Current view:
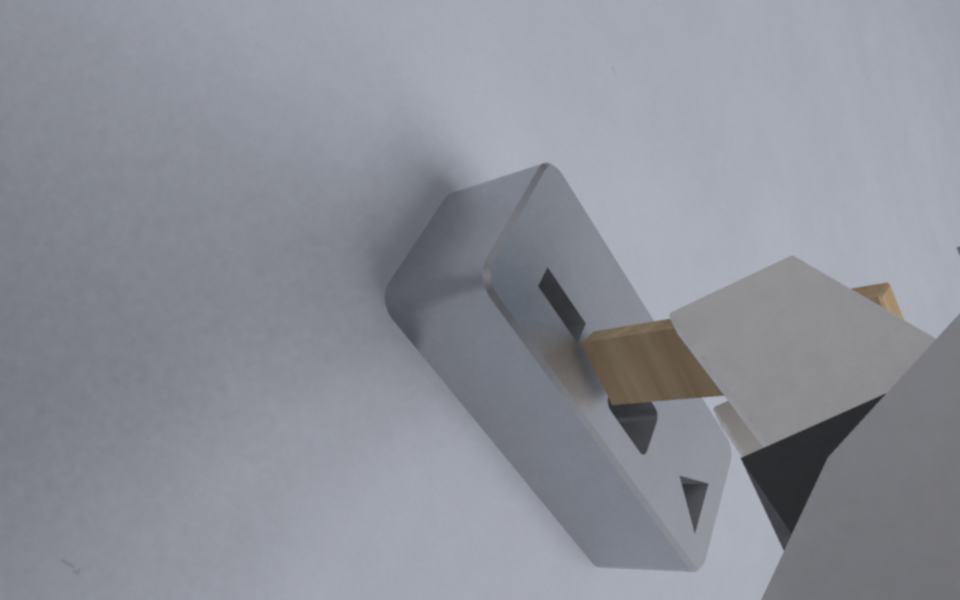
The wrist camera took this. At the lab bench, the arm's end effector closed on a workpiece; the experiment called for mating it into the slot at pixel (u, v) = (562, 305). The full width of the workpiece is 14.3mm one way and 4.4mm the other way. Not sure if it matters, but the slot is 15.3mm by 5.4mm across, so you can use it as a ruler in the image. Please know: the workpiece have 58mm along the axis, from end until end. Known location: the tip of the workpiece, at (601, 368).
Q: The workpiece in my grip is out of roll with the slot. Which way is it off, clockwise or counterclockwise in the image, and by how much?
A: Clockwise, by 16.0°.
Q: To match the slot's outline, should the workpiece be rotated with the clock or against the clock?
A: against
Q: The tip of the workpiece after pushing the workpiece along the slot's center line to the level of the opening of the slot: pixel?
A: (594, 369)
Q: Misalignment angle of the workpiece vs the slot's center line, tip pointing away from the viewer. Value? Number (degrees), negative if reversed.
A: +8.5
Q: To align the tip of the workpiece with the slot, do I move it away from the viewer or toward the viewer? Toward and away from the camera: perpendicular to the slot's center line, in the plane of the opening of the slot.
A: toward
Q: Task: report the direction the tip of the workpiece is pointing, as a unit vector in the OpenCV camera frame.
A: [-0.65, 0.14, 0.75]
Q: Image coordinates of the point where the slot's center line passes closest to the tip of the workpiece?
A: (569, 304)
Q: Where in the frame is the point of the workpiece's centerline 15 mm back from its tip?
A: (663, 360)
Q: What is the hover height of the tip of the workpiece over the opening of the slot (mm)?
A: 1.7
